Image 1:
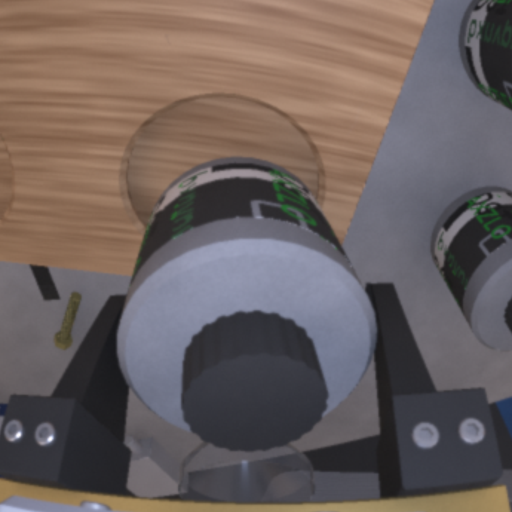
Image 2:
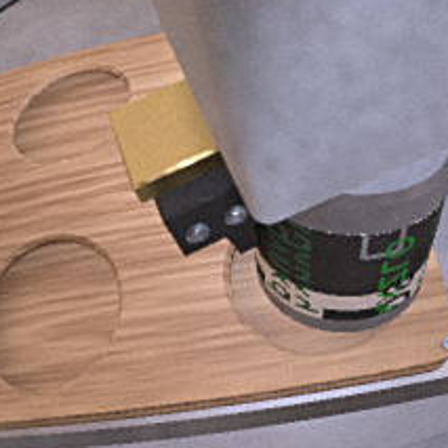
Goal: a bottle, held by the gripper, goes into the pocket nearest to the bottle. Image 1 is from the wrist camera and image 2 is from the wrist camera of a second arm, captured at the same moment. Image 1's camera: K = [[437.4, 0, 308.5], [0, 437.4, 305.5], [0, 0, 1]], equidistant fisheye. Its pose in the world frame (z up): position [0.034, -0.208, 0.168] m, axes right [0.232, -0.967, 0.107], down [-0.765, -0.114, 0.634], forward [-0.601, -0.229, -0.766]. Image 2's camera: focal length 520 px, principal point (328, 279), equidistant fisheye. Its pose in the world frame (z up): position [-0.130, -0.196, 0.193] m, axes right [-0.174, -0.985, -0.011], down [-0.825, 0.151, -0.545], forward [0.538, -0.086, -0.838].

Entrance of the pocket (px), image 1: (220, 192)
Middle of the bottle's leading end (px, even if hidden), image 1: (236, 241)
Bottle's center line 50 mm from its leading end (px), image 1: (248, 348)
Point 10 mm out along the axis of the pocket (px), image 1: (218, 209)
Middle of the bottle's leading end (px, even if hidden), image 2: (339, 265)
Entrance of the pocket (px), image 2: (315, 267)
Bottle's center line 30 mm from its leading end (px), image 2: (345, 198)
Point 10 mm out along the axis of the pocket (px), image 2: (315, 254)
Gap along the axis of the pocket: 1.41 cm
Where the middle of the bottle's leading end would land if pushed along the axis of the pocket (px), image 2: (338, 283)
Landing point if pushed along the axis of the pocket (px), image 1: (238, 214)

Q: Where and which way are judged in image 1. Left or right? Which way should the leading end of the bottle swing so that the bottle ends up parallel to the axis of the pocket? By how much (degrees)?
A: Right, 4 deg

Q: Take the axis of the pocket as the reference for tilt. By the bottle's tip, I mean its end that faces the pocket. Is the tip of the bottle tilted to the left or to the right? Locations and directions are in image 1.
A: The tip is tilted to the left.

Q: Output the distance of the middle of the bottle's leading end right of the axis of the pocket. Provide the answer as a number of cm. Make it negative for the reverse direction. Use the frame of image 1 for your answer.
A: 0.66

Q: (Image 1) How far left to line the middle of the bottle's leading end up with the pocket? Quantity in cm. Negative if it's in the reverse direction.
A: 0.66

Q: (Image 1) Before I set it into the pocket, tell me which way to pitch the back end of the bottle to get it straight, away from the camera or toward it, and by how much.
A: Away from the camera by 12°

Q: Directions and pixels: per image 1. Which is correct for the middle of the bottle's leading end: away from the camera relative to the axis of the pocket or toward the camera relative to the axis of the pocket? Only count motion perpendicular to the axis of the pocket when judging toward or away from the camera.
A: Away

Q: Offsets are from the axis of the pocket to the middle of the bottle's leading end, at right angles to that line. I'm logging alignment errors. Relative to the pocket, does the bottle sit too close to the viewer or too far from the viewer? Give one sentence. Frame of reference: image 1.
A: It sits too far from the viewer.

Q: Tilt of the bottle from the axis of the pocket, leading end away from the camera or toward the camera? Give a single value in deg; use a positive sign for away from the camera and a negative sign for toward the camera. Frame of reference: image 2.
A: -13

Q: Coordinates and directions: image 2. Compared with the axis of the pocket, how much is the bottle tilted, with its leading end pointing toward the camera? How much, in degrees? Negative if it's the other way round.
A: 13
